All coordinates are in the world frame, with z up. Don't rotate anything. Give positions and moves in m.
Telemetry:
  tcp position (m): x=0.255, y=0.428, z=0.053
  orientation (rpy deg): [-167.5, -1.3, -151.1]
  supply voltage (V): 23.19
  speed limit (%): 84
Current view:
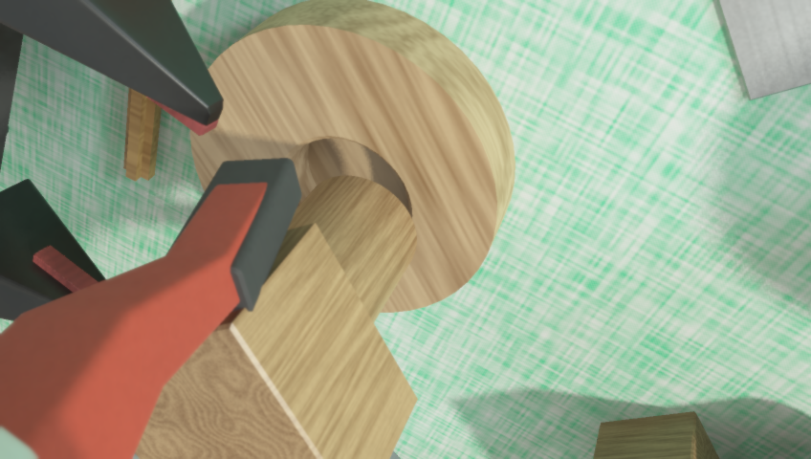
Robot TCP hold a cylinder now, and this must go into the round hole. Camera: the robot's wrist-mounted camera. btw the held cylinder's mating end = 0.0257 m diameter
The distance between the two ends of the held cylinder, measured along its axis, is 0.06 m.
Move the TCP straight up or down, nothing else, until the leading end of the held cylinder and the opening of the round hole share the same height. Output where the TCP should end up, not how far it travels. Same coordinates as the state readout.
x=0.255, y=0.428, z=0.044
